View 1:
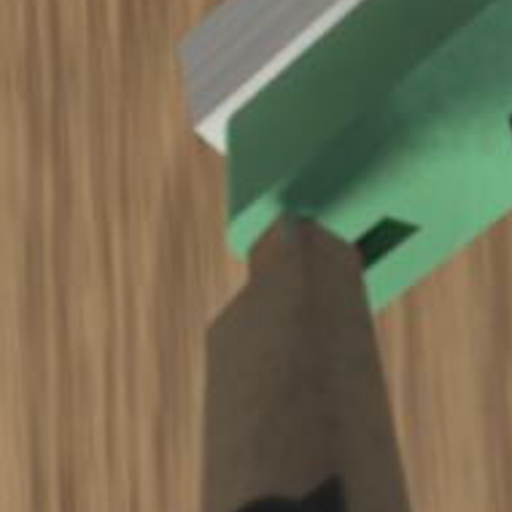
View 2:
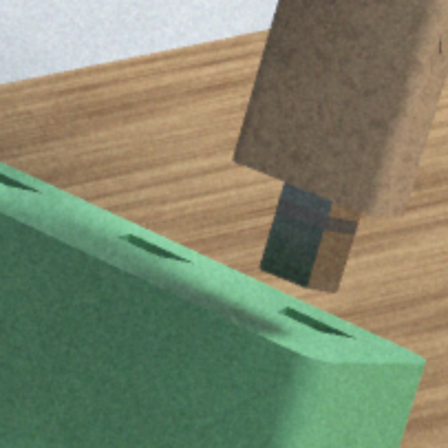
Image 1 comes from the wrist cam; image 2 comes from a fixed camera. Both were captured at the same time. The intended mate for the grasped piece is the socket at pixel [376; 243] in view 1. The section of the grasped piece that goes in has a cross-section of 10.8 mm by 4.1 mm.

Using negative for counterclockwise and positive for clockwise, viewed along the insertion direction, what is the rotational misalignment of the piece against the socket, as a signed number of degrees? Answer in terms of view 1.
-9°
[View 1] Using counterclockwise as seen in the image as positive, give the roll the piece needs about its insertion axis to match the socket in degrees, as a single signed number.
-9
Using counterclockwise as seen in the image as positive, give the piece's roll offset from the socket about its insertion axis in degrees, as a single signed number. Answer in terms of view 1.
9
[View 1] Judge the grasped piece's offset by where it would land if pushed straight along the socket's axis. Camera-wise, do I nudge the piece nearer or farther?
farther
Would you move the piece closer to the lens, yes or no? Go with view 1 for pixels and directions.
No
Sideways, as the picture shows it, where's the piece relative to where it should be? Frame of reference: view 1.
Too far left
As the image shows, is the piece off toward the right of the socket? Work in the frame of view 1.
No
